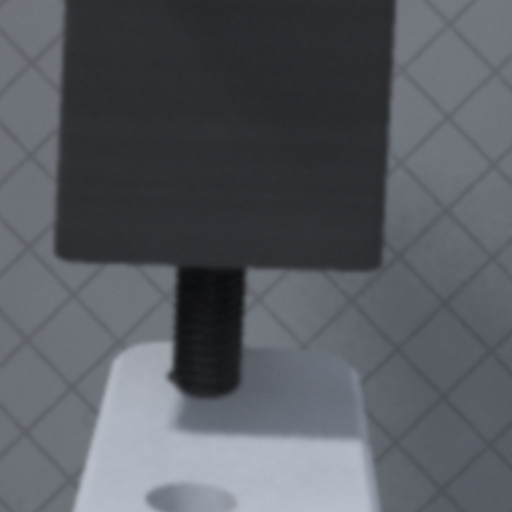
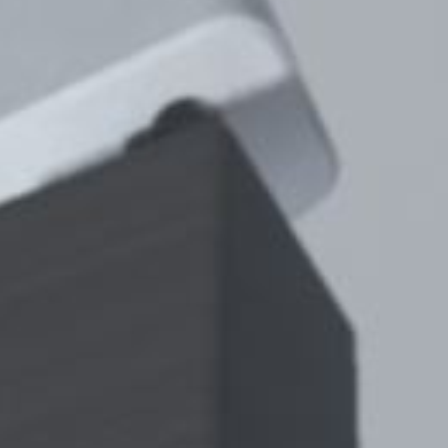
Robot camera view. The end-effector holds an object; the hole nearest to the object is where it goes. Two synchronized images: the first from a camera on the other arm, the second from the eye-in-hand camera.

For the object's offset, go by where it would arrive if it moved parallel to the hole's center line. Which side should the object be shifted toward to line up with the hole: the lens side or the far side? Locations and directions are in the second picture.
the lens side

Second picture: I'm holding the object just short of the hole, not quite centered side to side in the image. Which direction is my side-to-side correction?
Rightward.

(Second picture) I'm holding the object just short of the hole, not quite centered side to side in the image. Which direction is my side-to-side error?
Leftward.

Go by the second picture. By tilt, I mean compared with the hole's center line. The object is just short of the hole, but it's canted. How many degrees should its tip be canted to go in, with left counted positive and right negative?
+12°

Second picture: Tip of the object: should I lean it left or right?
Left.

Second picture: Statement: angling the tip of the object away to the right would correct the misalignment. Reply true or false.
false

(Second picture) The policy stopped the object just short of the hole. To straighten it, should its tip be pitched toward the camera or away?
Its tip should be pitched away from the camera.

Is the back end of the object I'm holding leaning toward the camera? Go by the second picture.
No.
